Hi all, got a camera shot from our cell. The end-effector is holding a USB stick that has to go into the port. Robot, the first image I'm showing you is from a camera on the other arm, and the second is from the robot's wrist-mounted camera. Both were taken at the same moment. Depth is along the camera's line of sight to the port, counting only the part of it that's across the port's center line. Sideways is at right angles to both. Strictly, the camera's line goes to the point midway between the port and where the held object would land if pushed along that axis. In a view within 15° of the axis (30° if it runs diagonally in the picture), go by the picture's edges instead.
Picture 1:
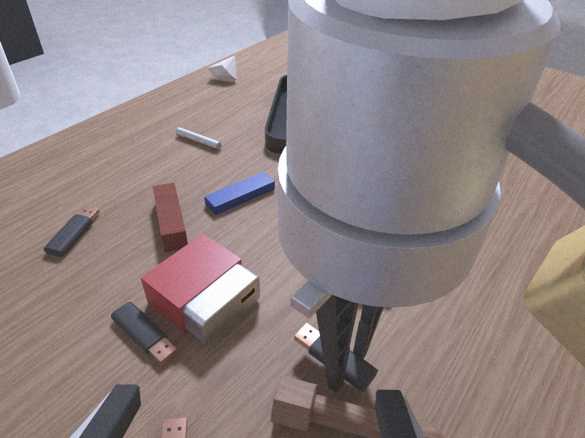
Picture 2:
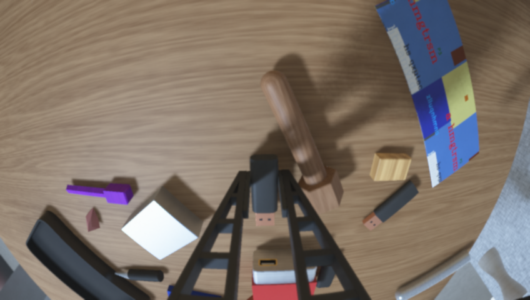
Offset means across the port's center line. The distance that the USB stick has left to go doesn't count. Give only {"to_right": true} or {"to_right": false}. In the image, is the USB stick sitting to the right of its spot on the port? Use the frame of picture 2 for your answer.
{"to_right": false}
